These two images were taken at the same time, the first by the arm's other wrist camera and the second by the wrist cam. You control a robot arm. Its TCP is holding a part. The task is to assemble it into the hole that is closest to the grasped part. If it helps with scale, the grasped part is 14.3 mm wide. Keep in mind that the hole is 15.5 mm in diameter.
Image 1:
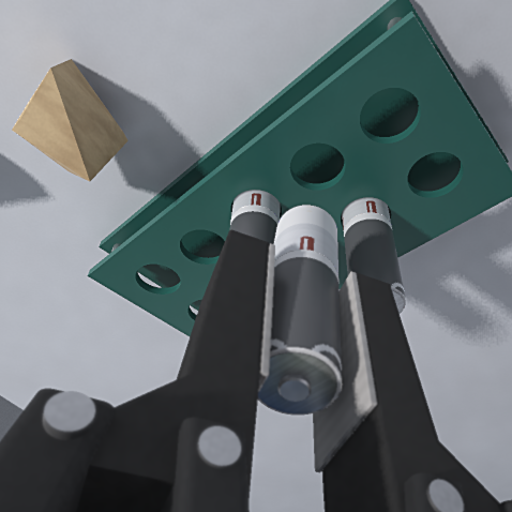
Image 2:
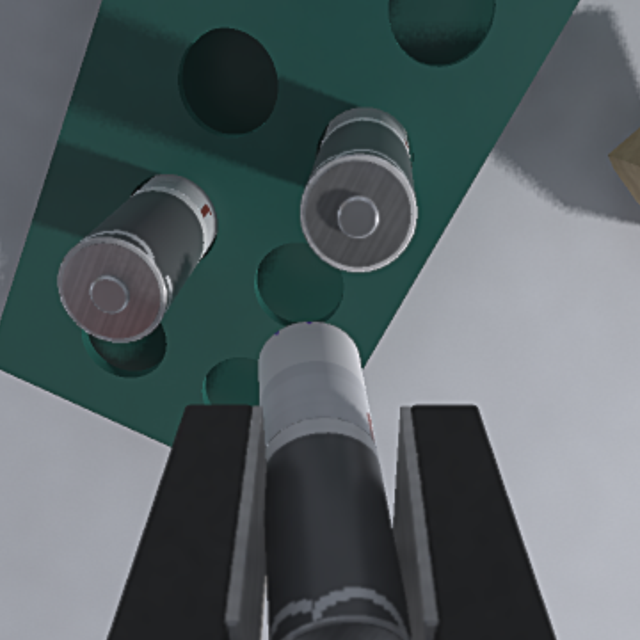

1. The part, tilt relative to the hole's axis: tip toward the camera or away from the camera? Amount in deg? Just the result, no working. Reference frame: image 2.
Toward, 9.5°
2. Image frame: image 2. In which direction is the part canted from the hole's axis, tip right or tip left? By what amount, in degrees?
Left, 10.6°
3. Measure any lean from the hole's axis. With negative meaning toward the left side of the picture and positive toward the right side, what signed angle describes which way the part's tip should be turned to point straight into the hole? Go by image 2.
+10.6°
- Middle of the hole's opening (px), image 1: [317, 167]
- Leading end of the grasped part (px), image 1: [307, 232]
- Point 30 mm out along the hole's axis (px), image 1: [321, 239]
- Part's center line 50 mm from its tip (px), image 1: [294, 384]
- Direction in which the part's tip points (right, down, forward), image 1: [0.06, -0.55, 0.83]
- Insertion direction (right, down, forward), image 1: [0.00, -0.74, 0.67]
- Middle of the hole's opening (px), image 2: [299, 286]
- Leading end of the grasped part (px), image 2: [308, 363]
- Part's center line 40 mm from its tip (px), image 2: [334, 583]
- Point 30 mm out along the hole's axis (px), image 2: [280, 356]
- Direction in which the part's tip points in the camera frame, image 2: [-0.09, -0.67, 0.74]
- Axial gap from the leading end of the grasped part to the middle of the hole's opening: 30.0 mm
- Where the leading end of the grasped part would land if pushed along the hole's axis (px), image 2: [322, 292]
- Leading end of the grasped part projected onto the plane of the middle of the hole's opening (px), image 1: [305, 160]
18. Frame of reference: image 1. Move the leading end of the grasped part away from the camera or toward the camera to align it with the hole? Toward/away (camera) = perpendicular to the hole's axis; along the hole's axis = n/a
Away
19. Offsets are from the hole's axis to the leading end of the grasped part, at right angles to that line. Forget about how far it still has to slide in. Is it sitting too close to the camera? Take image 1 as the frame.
Yes
